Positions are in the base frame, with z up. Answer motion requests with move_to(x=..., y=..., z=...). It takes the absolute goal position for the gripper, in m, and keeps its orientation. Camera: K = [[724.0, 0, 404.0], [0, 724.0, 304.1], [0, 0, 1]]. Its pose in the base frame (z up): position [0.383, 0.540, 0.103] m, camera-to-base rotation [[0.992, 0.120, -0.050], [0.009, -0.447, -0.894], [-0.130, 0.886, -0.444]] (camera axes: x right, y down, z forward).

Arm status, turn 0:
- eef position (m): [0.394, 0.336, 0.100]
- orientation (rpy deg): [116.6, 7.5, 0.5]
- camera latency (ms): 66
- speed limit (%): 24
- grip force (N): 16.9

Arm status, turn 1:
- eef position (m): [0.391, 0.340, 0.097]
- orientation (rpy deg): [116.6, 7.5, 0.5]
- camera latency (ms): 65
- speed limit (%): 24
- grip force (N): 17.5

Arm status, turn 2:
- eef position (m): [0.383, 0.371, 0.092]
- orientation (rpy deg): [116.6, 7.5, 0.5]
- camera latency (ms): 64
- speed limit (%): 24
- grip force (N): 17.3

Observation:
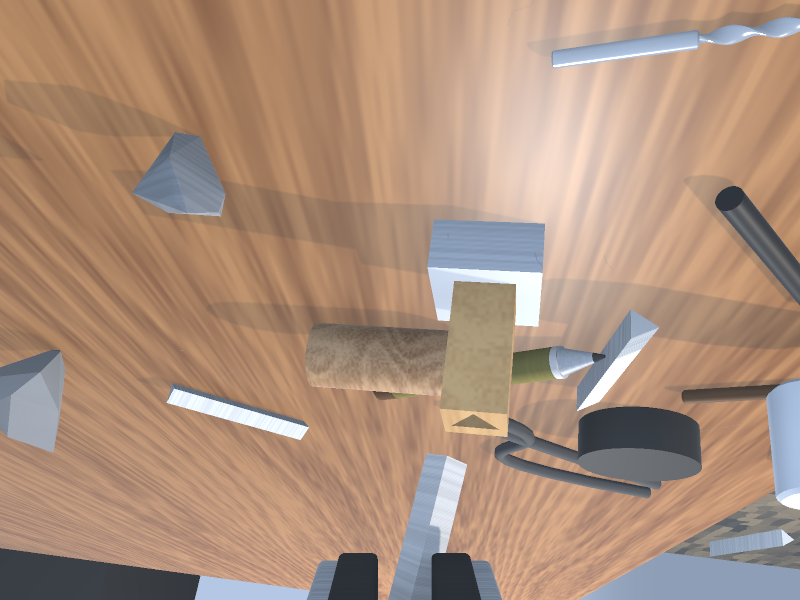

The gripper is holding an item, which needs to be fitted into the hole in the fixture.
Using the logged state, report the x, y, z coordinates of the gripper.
[0.383, 0.371, 0.092]
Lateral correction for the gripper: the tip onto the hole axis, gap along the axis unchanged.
move_to(x=0.389, y=0.363, z=0.092)
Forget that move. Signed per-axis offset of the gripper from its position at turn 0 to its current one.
[-0.011, 0.035, -0.008]
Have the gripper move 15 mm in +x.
move_to(x=0.398, y=0.371, z=0.092)
